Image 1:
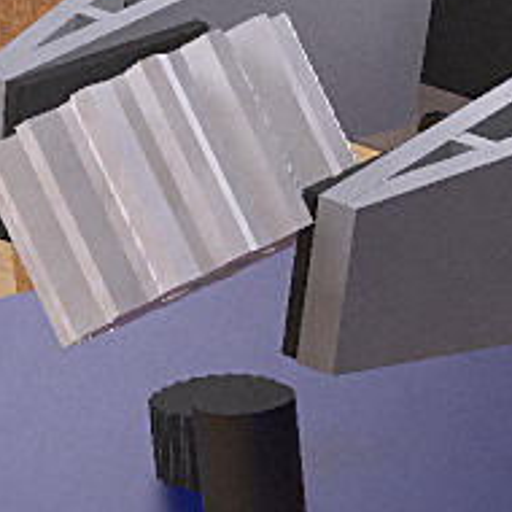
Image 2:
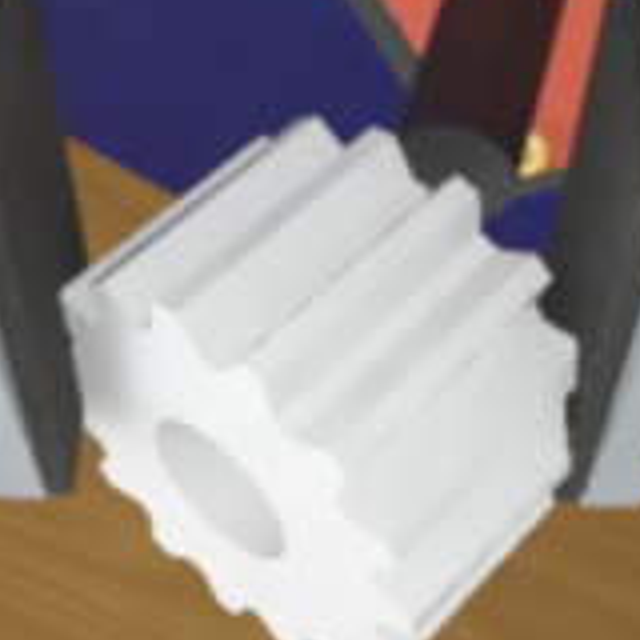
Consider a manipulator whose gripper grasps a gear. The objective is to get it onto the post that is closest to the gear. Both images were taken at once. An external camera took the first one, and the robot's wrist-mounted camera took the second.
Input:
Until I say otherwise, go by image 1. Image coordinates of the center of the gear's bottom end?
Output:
[219, 274]
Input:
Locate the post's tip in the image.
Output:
[243, 397]
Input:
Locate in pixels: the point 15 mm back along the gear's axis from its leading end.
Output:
[148, 126]
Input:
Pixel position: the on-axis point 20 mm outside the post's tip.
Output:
[222, 188]
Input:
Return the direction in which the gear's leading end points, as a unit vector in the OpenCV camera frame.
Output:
[0.43, 0.90, -0.05]
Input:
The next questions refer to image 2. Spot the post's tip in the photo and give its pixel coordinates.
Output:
[450, 175]
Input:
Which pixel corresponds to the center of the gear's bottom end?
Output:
[407, 318]
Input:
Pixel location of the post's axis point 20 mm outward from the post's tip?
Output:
[382, 394]
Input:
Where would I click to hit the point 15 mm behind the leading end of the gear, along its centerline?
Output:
[258, 454]
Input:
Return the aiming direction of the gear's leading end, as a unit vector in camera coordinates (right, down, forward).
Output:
[0.66, -0.61, 0.44]
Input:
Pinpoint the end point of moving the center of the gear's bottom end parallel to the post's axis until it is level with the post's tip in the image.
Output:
[446, 190]
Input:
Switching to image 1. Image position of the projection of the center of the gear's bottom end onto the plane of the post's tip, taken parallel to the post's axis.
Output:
[232, 402]
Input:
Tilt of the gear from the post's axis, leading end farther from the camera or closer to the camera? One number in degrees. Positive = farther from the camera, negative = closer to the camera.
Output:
-17
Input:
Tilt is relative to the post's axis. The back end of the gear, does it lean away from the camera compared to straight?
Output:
Yes
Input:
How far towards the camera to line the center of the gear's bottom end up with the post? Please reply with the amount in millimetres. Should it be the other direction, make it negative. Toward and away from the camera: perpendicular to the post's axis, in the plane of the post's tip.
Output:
-1
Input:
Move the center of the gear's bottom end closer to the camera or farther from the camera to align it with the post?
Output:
farther
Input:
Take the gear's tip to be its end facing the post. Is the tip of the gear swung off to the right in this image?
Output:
Yes.
